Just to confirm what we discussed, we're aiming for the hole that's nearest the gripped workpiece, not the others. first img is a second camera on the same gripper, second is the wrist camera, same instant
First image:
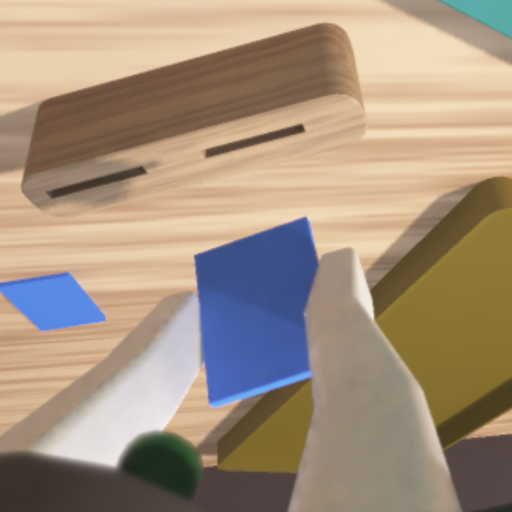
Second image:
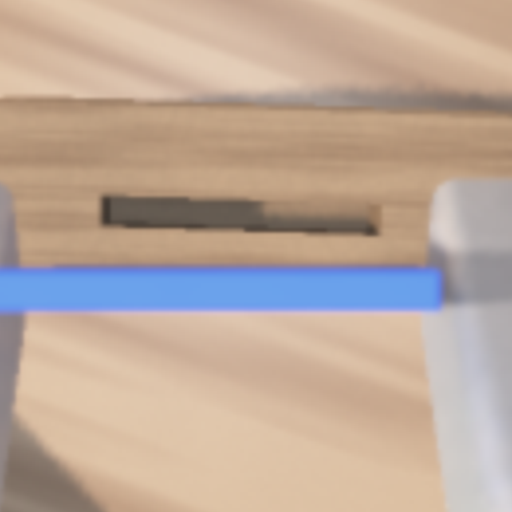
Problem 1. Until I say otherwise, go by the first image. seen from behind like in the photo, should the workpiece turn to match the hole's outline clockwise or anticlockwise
clockwise
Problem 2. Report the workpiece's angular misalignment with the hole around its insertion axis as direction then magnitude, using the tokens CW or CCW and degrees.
CCW 2
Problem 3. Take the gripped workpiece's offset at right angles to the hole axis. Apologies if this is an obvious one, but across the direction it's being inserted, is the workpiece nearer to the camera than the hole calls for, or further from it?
nearer
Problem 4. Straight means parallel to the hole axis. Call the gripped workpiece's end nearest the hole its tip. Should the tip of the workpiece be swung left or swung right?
It should be swung right.
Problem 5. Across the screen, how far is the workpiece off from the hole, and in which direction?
1.2 mm to the left
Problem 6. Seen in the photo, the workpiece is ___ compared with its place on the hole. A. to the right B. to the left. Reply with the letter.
B
